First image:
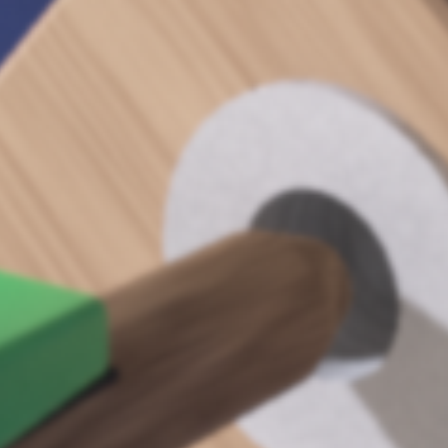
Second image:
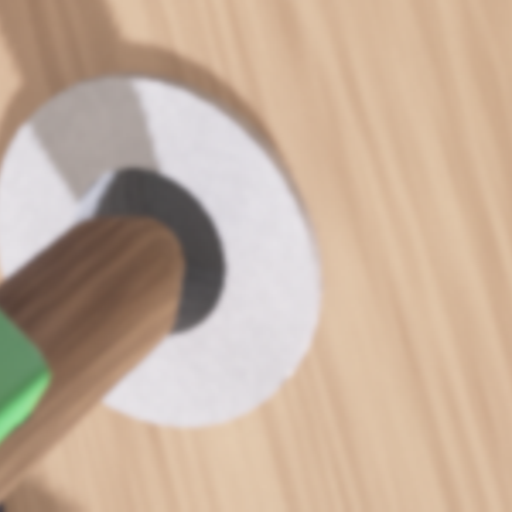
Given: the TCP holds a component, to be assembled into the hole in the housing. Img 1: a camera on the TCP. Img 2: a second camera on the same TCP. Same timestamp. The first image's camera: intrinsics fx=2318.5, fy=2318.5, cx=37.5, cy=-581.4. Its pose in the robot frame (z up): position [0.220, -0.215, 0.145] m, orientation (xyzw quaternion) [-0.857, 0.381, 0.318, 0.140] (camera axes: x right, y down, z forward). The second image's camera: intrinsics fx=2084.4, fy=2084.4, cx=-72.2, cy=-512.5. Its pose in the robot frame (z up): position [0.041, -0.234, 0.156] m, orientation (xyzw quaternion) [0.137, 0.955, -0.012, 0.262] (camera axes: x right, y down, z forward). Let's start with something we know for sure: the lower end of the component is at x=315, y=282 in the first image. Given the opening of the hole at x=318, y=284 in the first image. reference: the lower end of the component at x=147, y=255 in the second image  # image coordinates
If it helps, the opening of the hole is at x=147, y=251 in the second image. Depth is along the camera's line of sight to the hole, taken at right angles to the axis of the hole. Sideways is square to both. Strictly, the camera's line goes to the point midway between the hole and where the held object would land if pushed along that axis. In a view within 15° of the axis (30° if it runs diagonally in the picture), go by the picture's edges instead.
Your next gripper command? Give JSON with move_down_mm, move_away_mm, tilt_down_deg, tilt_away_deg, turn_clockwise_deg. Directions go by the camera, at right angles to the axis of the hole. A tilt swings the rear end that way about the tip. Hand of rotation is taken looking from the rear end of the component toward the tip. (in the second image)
{"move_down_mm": -0.2, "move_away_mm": -0.1, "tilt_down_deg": 0, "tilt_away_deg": 0, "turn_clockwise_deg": 0}
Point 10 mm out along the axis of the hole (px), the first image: x=229, y=329
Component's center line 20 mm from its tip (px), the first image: x=126, y=379
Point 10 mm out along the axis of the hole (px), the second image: x=88, y=303
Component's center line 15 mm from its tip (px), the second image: x=56, y=335
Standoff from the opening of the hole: 0.2 mm
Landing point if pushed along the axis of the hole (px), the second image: x=148, y=254
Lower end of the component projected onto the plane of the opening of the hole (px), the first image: x=316, y=281
